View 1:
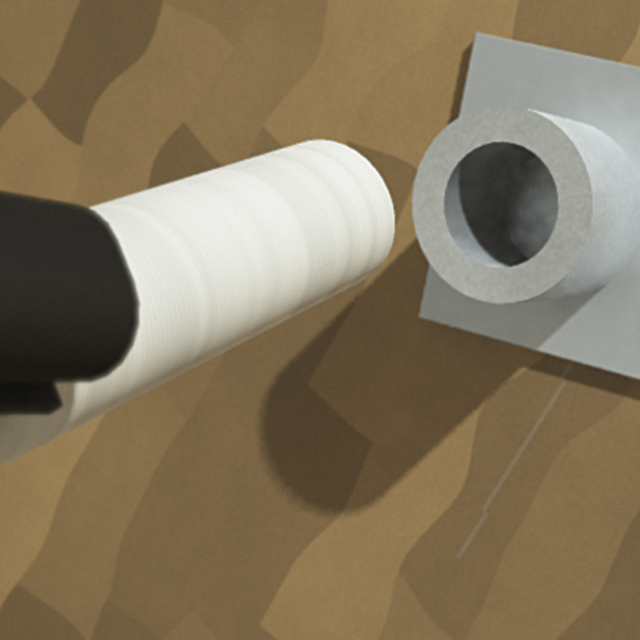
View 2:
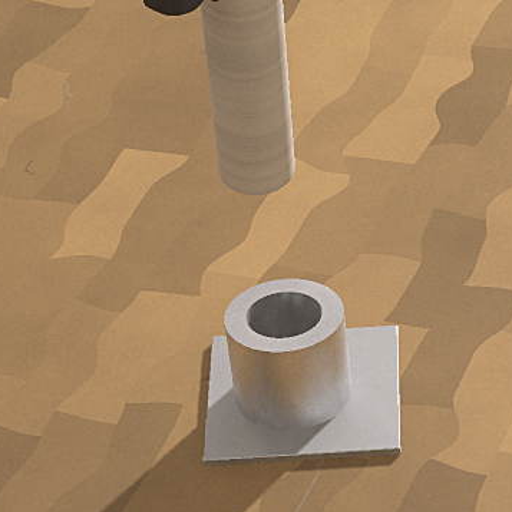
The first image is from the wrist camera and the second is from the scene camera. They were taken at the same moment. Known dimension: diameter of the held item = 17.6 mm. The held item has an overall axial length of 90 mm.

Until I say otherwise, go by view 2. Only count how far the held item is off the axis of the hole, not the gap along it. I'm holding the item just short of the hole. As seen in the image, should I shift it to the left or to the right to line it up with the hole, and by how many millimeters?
To the right, 2 mm

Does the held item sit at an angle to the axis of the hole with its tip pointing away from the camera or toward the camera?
Away

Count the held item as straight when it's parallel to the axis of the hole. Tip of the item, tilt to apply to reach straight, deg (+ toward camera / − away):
13°

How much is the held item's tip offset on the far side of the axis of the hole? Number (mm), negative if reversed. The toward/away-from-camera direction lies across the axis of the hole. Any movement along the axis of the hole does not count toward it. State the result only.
-2

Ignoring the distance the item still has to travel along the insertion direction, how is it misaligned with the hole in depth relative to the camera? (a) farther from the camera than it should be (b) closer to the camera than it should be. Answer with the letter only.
b
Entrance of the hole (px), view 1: [500, 205]
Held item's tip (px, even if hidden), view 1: [336, 210]
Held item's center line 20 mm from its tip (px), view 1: [243, 248]
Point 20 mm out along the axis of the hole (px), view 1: [441, 200]
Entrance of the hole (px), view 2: [284, 314]
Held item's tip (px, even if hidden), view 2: [257, 173]
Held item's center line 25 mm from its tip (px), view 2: [250, 96]
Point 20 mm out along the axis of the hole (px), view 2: [275, 248]
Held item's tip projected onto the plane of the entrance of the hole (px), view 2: [276, 321]
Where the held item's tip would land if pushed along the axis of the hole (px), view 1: [485, 219]

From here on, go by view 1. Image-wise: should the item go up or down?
Up

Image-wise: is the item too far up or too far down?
Too far down
